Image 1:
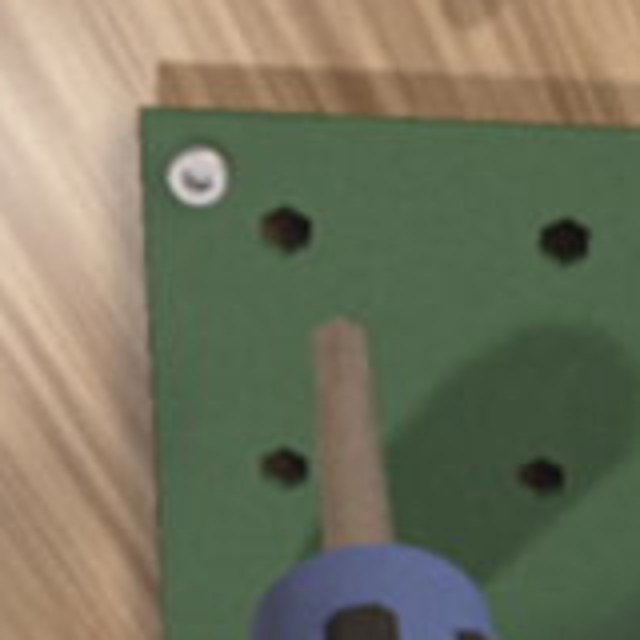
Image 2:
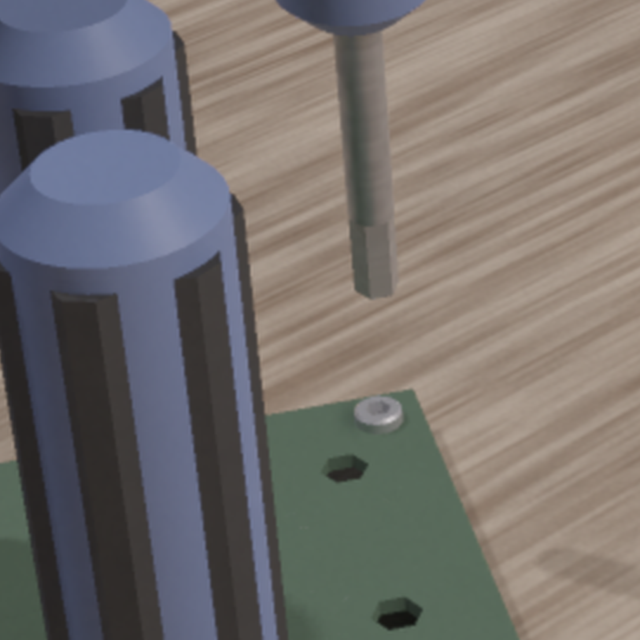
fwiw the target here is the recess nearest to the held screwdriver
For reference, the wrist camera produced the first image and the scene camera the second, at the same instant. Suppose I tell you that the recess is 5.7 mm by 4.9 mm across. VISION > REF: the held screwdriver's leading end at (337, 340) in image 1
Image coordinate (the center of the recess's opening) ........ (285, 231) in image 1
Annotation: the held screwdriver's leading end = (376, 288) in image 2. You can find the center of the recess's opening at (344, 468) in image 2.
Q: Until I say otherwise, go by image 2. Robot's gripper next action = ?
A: Swing the held screwdriver's tail end 6 deg to the far side, pivoting on its tip. Roll it 2 deg clockwise, as seen from its tail end. Shift the held screwdriver 5 mm left and 5 mm to the far side. Then slide it straight in.
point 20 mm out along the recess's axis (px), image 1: (270, 338)
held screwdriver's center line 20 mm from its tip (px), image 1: (352, 483)
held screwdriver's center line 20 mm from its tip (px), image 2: (365, 133)
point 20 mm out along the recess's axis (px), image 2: (332, 320)
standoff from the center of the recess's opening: 27 mm
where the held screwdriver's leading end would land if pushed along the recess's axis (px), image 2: (391, 492)
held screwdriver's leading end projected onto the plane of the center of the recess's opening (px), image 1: (349, 194)
